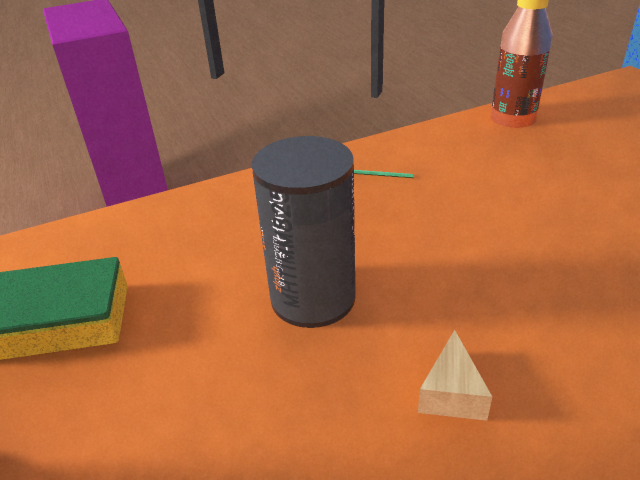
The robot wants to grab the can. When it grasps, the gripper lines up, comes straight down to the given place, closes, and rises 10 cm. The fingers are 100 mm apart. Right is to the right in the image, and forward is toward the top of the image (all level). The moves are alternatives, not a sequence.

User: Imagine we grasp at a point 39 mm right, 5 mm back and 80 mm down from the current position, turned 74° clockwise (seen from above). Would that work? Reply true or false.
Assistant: false

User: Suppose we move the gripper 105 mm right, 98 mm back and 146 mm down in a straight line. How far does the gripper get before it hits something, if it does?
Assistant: About 70 mm

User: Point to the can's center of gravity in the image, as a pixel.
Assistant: (308, 234)

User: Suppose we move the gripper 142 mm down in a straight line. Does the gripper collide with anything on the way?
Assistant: No.

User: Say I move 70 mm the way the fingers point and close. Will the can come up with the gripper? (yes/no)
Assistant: yes

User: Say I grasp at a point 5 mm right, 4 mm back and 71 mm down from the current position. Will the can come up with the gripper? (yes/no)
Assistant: yes
